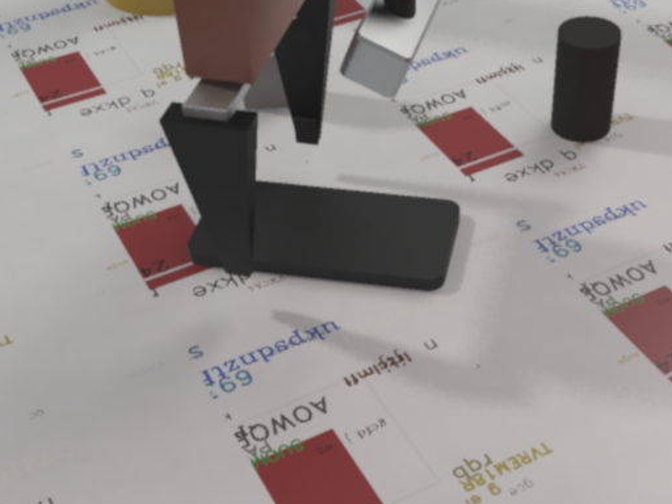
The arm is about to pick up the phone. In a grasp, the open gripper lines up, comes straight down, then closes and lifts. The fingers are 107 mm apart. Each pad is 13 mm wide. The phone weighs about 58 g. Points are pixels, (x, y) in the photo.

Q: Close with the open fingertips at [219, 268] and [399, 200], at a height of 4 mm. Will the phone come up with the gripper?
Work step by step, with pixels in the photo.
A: Way in: a finger hits the phone at [400, 194].
Answer: No
